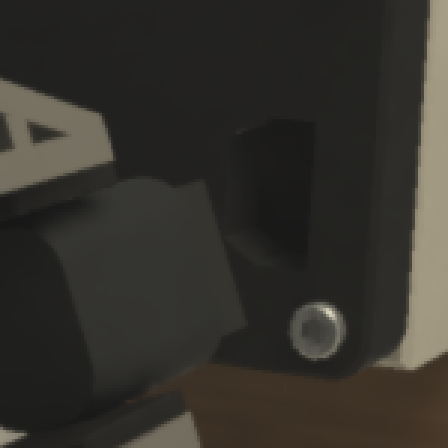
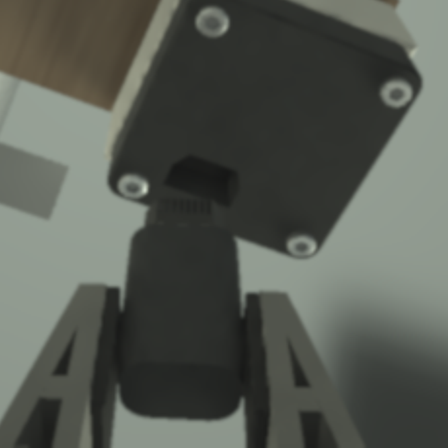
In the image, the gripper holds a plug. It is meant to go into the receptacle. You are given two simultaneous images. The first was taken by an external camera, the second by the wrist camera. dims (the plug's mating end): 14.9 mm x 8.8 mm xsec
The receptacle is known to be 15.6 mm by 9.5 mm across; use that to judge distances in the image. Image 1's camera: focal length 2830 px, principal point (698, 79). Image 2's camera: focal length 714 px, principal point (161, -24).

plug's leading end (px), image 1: (186, 263)
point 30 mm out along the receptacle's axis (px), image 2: (208, 290)
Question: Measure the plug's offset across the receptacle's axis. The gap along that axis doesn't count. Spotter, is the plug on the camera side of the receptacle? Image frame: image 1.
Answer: No
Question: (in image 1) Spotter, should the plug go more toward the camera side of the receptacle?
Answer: Yes
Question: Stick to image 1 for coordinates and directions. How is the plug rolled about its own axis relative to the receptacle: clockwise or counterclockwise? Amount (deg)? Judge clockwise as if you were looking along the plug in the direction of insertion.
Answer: counterclockwise, 21.6°
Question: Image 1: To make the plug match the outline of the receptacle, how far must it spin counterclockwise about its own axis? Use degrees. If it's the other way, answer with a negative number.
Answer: -21.6
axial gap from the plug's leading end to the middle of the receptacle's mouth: 16 mm
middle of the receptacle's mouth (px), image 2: (204, 179)
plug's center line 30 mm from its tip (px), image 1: (48, 318)
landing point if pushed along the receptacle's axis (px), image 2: (184, 165)
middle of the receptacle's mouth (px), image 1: (268, 192)
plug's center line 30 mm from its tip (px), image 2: (181, 355)
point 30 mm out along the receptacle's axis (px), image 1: (139, 234)
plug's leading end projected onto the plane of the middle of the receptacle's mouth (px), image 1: (250, 239)
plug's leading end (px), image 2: (184, 216)
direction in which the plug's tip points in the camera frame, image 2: [0.05, -0.39, 0.92]
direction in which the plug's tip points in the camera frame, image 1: [0.23, -0.10, 0.97]
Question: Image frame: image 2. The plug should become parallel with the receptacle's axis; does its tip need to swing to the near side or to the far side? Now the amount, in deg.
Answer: far side, 1.1°
